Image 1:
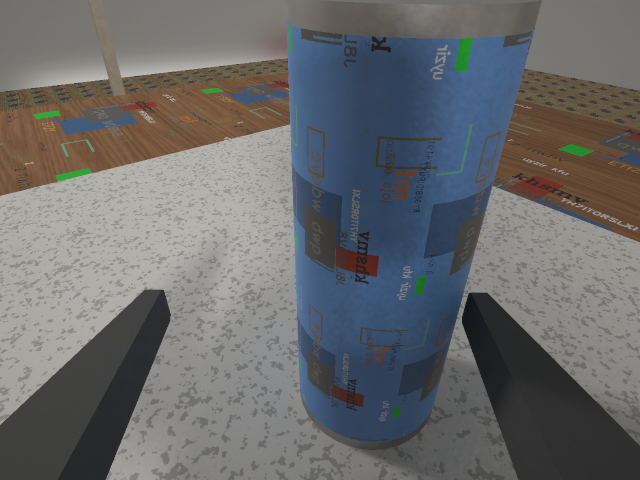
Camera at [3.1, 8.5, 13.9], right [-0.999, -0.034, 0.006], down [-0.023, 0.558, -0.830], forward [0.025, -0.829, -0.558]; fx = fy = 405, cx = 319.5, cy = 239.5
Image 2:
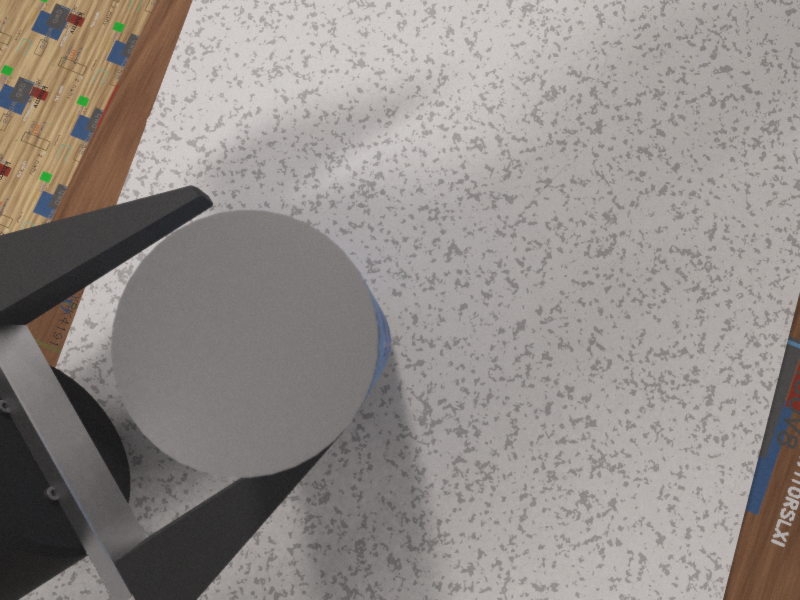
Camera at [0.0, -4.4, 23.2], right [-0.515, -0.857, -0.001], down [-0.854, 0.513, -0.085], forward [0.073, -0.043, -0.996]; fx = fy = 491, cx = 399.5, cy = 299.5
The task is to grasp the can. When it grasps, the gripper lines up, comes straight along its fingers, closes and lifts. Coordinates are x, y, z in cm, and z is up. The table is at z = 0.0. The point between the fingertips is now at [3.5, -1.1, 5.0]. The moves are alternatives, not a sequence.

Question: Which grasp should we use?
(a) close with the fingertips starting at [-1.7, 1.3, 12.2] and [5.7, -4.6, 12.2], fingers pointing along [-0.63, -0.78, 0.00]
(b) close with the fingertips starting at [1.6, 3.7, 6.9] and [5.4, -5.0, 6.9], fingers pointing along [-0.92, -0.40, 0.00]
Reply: (a)

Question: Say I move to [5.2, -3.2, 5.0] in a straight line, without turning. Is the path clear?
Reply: No

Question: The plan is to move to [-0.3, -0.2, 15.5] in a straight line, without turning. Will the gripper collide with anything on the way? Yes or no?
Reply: No

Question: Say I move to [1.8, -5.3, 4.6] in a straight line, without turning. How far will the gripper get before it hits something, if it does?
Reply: All the way

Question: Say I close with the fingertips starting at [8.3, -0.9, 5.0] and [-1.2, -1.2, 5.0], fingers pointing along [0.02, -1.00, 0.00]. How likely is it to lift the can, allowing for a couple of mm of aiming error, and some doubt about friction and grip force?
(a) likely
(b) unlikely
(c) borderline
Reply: c

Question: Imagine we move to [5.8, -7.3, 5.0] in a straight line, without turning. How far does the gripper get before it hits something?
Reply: About 0.4 cm
